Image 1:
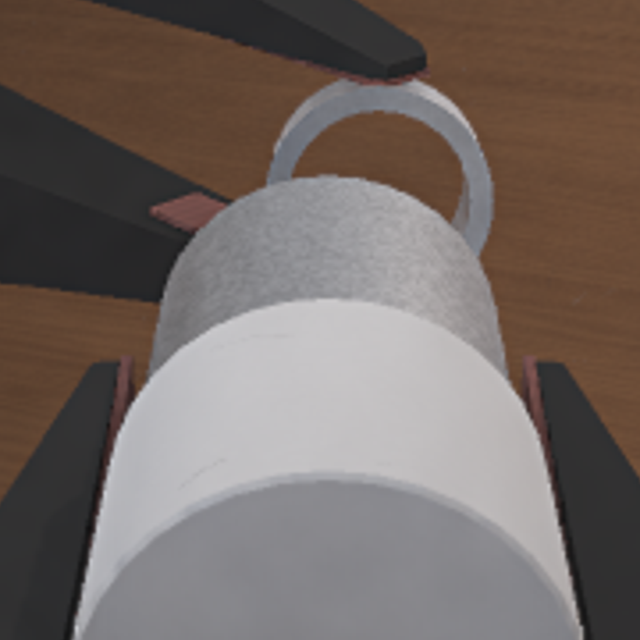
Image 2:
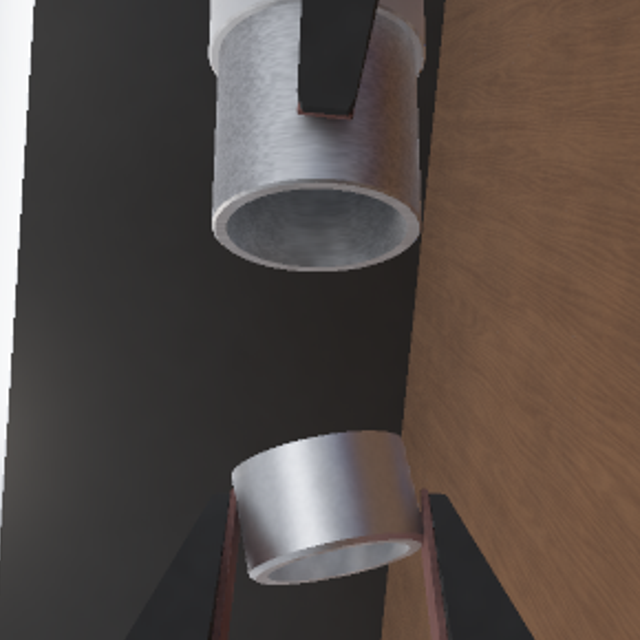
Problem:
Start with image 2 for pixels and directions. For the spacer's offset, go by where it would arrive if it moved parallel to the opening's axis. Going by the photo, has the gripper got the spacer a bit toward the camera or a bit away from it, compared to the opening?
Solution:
A bit away from the camera, 5.3 mm.
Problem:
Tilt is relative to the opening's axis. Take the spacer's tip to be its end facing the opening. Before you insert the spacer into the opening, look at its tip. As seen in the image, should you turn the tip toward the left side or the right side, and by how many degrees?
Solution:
The right side, 12 degrees
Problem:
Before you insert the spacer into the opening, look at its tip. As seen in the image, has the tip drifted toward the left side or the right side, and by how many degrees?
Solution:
The left side, 12 degrees
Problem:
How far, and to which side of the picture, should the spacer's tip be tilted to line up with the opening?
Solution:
12° to the right
